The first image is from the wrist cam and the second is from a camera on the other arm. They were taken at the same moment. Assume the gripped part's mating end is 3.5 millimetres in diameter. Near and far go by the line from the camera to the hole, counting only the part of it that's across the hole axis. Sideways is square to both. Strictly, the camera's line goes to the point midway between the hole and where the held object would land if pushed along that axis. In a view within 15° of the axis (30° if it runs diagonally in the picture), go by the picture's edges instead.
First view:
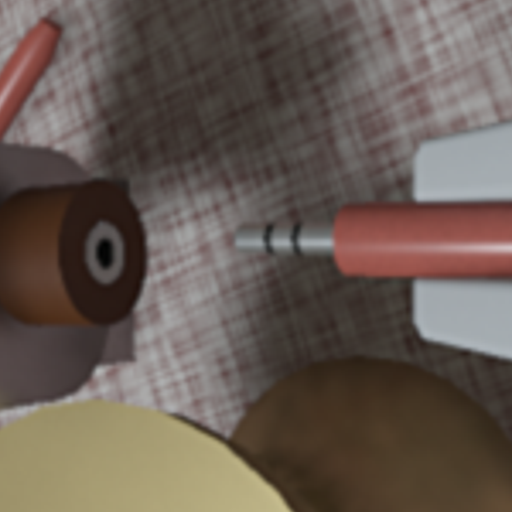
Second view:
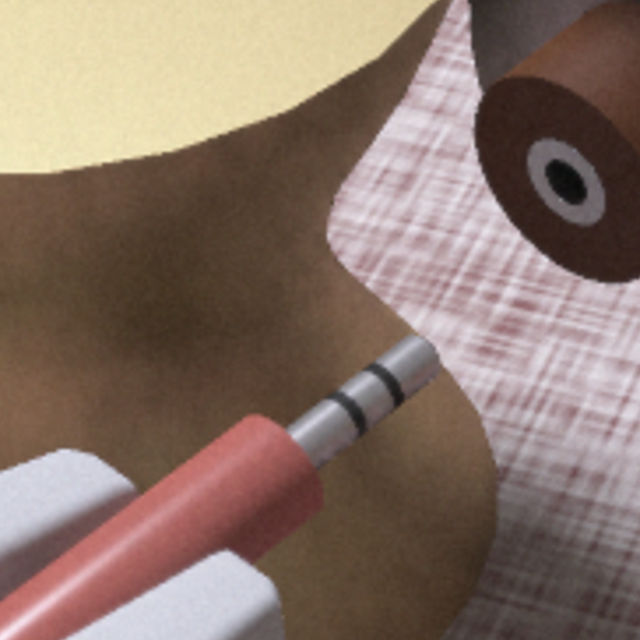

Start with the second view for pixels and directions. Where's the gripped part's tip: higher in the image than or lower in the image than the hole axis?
lower
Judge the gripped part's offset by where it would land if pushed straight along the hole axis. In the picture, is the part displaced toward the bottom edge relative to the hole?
Yes
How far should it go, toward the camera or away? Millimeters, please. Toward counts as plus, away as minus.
+2.3 mm
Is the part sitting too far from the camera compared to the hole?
Yes
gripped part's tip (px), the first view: (239,238)
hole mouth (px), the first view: (105,253)
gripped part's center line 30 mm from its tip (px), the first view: (488,238)
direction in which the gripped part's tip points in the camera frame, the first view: [-0.84, 0.00, 0.55]
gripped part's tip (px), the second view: (427,351)
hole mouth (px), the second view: (566,182)
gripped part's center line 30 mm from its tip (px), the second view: (96,608)
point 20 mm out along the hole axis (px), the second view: (382,334)
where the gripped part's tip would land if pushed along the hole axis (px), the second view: (577,224)
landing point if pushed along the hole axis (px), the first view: (123,245)
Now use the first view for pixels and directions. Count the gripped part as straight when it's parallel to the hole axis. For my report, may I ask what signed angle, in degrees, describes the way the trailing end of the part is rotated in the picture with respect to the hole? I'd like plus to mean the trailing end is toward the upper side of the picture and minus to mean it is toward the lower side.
-3°
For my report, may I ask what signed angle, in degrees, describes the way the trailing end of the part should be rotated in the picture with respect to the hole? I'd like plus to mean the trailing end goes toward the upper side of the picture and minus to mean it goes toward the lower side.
+3°
